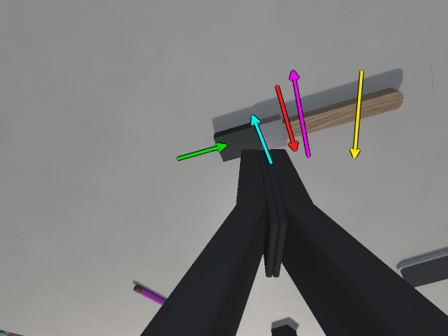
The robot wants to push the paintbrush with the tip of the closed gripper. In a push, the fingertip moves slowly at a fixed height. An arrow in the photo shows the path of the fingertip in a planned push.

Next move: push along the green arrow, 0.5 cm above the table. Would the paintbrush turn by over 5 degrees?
No.

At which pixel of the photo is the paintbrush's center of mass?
[291, 127]

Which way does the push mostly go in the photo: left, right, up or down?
right

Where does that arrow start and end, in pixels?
From [178, 158] to [224, 145]
